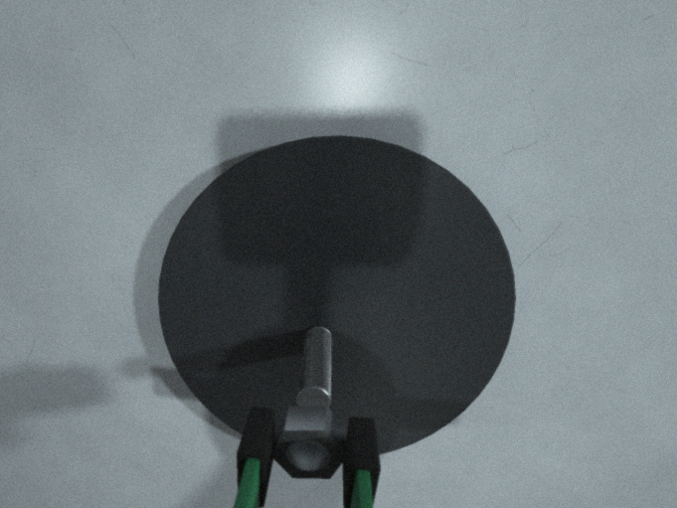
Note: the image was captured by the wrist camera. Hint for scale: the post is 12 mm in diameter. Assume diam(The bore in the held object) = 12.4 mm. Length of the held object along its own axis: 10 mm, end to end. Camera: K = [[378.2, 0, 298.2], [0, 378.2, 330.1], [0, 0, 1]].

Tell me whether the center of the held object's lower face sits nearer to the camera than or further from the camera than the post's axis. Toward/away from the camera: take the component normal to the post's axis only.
Further

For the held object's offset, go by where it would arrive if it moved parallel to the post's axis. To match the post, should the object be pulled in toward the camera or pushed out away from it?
Pulled in

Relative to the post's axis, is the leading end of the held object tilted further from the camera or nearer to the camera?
Nearer

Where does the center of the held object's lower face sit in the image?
[311, 429]

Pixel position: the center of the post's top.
[313, 401]

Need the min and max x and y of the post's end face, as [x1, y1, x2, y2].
[296, 387, 330, 414]

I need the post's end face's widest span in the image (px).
34 px

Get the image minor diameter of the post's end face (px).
27 px

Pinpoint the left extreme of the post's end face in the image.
[296, 399]

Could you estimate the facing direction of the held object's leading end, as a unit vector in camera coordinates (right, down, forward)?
[0.12, -0.50, 0.86]

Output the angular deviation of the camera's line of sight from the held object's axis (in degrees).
44.9°

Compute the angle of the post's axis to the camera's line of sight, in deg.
37.9°

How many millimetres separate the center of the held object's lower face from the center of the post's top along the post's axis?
12.8 mm
